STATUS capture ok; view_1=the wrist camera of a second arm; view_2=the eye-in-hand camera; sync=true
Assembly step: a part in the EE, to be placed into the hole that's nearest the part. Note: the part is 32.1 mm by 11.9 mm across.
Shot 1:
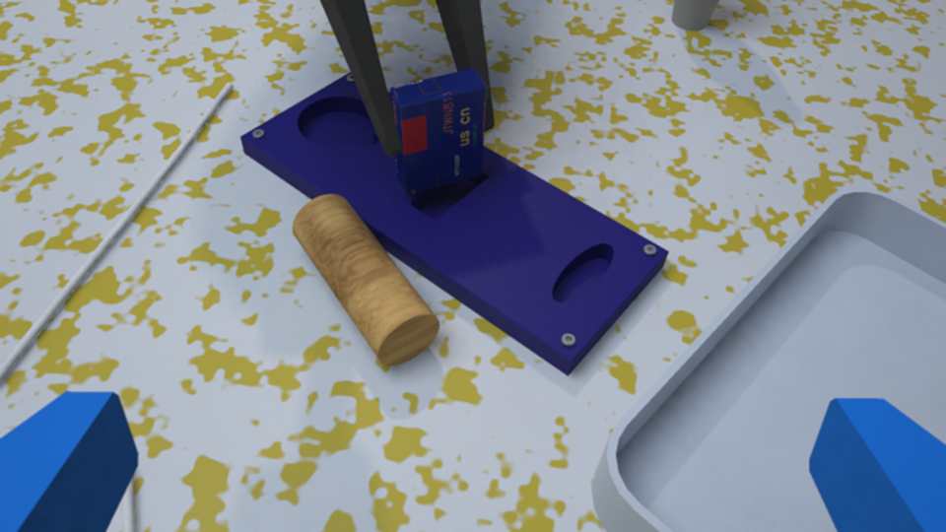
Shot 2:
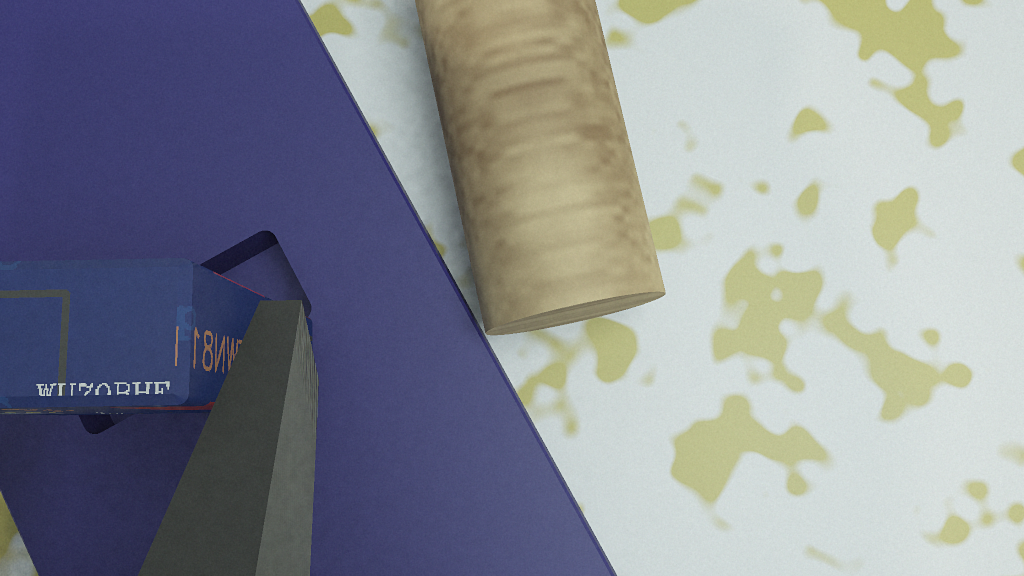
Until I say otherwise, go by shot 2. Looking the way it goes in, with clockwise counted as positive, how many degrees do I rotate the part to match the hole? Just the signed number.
-28
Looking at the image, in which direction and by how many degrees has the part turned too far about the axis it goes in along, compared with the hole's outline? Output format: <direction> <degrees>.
clockwise 28
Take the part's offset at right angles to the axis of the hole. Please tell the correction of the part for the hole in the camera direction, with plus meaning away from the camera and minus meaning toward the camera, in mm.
+3.4 mm
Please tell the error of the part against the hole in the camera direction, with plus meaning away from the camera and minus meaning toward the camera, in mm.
-3.4 mm
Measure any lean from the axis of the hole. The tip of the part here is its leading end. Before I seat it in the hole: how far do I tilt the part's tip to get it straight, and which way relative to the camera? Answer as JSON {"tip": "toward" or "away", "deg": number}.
{"tip": "toward", "deg": 2}
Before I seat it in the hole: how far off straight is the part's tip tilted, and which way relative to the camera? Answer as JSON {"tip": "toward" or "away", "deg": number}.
{"tip": "away", "deg": 2}
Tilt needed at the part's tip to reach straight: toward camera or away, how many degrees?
Toward, 2°
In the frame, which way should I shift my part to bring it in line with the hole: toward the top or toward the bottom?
top
